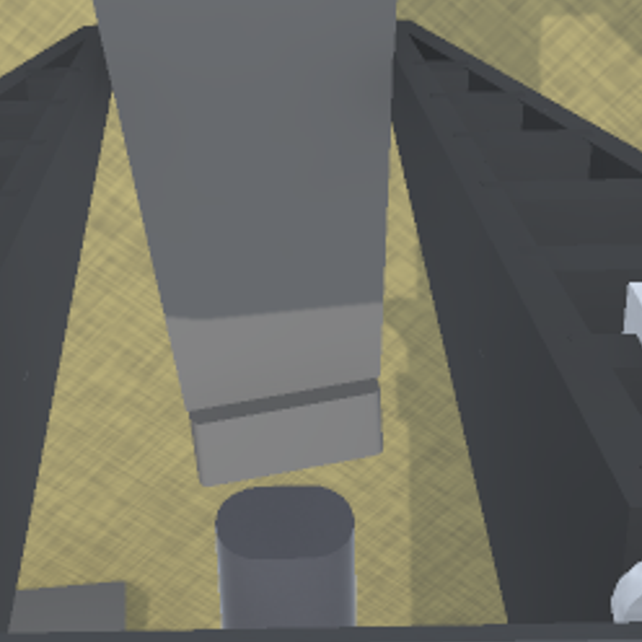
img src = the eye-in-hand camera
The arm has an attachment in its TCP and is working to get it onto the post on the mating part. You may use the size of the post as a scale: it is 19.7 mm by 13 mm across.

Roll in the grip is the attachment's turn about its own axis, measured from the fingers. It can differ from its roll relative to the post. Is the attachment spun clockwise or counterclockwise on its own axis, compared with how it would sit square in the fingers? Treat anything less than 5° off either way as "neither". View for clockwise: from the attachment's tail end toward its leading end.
Counterclockwise

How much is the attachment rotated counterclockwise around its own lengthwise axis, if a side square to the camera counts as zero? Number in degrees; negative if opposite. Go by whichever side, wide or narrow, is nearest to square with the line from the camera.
7

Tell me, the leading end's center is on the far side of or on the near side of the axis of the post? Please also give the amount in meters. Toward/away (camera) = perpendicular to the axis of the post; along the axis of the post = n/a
0.0013 m to the far side

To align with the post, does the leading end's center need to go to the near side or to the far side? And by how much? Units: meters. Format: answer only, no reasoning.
0.0013 m to the near side

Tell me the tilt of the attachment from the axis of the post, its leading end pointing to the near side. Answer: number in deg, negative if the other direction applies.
0

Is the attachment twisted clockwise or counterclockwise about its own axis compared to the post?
Counterclockwise

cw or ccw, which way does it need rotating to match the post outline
cw

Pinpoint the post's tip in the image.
(284, 520)

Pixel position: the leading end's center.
(281, 424)

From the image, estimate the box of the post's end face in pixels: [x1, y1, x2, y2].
[216, 484, 354, 559]

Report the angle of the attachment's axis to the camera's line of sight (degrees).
49

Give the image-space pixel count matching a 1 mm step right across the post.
7.1

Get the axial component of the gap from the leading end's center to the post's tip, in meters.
0.0155

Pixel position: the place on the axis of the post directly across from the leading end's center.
(281, 431)

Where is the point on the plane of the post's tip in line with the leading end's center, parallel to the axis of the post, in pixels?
(284, 513)

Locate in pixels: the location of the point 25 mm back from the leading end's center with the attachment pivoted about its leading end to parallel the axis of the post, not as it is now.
(275, 268)

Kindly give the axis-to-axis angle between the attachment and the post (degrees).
3
